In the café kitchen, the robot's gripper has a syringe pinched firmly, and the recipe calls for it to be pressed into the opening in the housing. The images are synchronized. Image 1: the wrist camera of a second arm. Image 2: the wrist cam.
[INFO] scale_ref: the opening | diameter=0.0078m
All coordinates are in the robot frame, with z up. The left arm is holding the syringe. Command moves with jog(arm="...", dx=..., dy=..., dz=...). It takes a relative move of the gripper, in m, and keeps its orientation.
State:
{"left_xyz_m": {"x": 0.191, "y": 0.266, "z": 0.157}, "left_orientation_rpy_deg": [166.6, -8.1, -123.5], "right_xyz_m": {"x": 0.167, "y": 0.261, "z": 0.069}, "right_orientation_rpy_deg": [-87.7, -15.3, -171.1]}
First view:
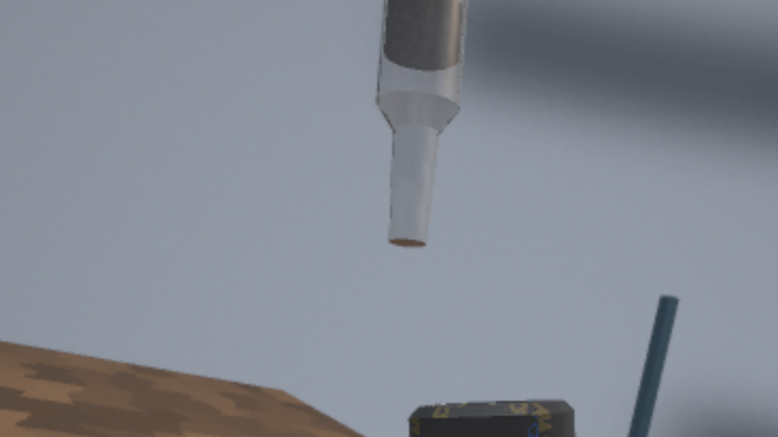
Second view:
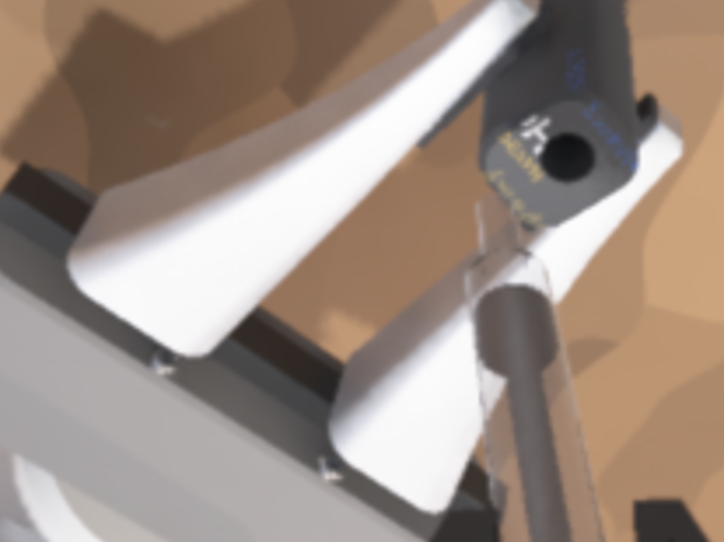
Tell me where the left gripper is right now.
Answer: {"x": 0.191, "y": 0.266, "z": 0.157}

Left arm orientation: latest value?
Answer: [166.6, -8.1, -123.5]
